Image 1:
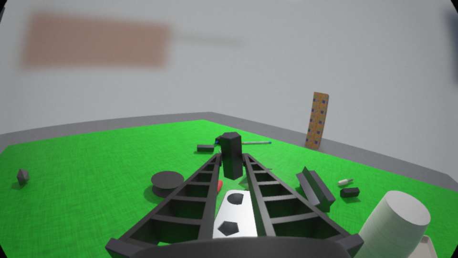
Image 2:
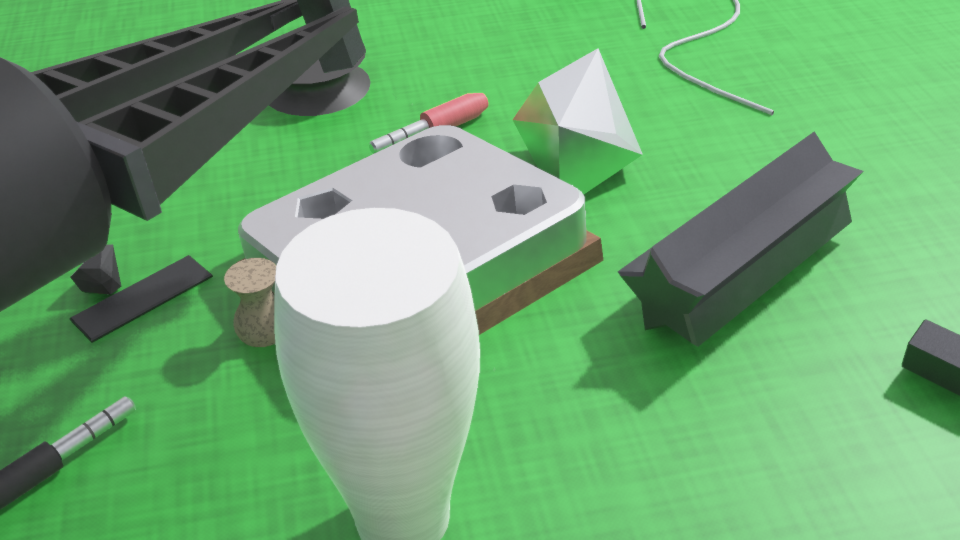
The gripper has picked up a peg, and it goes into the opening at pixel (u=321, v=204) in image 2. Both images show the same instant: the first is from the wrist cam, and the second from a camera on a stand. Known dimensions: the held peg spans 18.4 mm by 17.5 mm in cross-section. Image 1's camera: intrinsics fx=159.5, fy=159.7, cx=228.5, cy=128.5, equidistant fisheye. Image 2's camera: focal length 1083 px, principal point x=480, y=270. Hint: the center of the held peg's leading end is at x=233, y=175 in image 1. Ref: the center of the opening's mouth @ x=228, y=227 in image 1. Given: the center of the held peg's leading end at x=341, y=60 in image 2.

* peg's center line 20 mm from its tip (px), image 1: x=232, y=157
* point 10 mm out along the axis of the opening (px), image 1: x=228, y=221
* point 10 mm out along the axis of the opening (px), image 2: x=316, y=182
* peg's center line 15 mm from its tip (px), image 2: x=329, y=24
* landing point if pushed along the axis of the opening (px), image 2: x=365, y=183
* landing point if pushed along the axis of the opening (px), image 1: x=232, y=215
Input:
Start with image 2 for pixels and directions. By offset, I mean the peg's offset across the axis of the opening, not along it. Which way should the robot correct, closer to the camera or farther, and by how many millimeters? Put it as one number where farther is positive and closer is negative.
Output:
-9.1 mm
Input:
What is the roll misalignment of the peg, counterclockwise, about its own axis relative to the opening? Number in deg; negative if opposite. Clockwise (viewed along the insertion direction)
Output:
12
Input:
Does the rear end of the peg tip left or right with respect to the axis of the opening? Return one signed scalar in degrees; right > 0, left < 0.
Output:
-8
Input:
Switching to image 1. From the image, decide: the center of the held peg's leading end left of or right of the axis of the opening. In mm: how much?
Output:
4.3 mm right
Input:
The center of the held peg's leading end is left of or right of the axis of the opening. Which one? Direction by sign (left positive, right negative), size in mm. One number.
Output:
-4.3
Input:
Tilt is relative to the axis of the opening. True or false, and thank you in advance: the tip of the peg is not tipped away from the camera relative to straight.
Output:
False
